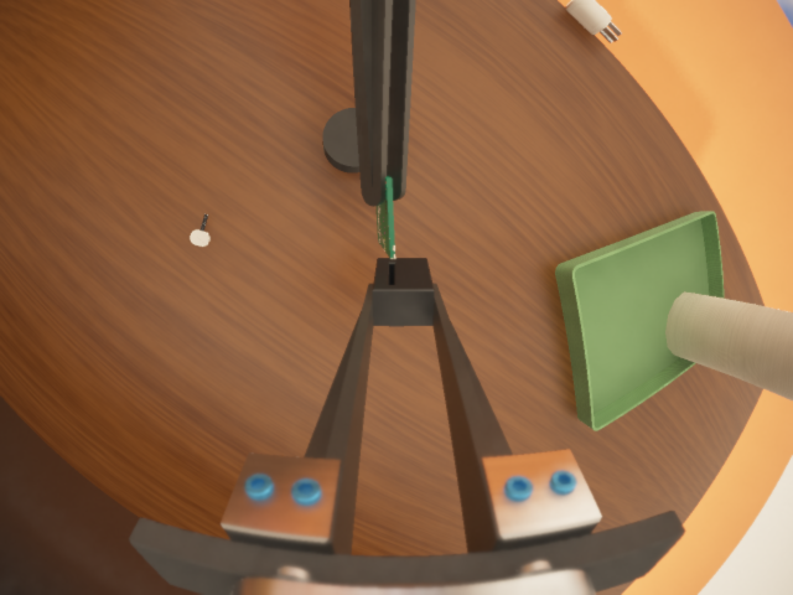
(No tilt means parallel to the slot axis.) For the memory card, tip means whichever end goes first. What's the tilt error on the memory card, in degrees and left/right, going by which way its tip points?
2° right

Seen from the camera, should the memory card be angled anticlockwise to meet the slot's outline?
No

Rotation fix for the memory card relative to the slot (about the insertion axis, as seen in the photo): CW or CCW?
CW

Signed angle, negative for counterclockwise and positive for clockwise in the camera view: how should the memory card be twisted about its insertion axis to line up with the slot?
14°

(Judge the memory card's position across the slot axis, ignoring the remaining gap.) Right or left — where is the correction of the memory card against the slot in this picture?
Right

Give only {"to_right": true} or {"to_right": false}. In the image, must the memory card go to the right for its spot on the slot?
{"to_right": true}

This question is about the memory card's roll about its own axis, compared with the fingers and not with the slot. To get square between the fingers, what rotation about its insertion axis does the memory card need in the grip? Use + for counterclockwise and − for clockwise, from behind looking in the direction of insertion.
32°

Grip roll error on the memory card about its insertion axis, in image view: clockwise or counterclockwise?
clockwise

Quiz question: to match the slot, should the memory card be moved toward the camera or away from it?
Toward it
